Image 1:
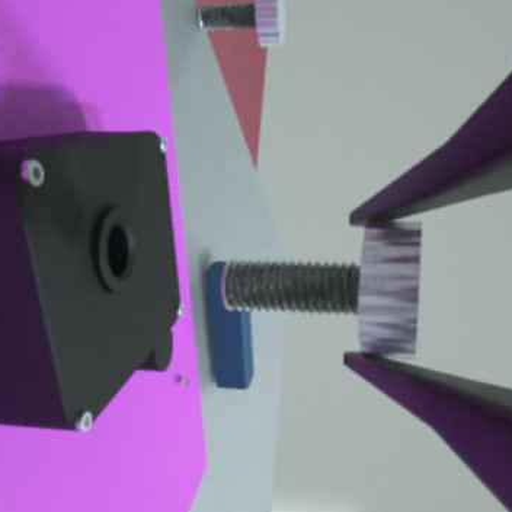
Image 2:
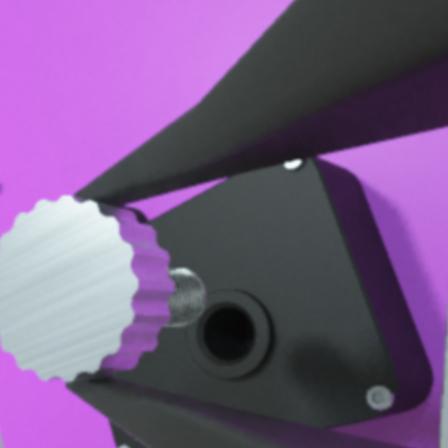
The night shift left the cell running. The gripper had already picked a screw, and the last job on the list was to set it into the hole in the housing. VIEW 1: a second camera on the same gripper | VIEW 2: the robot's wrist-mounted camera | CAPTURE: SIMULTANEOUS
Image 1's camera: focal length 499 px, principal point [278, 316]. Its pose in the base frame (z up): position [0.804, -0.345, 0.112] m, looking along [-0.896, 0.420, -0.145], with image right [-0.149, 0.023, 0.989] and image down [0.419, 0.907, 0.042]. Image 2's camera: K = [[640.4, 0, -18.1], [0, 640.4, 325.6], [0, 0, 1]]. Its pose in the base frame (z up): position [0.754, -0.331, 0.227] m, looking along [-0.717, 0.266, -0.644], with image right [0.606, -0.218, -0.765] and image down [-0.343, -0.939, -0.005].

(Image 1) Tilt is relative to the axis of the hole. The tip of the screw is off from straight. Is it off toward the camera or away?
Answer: away

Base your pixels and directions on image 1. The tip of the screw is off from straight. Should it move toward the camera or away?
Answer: toward

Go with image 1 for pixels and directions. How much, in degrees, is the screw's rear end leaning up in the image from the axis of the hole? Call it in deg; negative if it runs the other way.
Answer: 0

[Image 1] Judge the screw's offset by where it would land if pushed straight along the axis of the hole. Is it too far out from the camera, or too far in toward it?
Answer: Too far in toward the camera, 8.9 mm.

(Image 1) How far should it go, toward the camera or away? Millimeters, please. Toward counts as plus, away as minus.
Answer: -8.9 mm
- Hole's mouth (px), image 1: [122, 250]
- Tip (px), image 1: [229, 285]
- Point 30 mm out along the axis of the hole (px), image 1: [208, 252]
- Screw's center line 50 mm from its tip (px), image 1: [396, 290]
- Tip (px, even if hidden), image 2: [179, 297]
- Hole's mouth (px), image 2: [225, 333]
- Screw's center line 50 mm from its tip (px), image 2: [72, 290]
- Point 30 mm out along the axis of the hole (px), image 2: [171, 334]
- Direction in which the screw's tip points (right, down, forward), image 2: [0.68, 0.00, 0.73]
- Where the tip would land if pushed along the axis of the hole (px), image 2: [251, 302]
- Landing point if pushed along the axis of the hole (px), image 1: [109, 280]

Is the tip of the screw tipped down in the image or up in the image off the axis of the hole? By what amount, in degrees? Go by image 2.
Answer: 0 degrees
